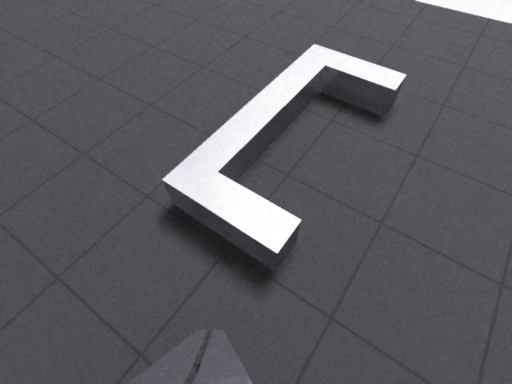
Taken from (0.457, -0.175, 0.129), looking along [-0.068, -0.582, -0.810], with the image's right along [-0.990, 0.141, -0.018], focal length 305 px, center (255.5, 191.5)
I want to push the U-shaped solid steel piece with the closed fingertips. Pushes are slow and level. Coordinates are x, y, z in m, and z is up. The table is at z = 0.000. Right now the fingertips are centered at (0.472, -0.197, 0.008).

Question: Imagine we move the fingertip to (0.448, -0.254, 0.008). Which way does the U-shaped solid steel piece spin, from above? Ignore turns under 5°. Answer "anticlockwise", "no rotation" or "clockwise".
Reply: no rotation

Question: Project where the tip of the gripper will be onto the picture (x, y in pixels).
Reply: (256, 206)

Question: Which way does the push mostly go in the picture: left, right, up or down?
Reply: up

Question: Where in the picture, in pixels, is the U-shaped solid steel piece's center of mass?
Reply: (283, 126)

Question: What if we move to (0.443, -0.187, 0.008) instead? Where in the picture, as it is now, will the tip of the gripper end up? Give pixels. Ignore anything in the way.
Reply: (297, 363)
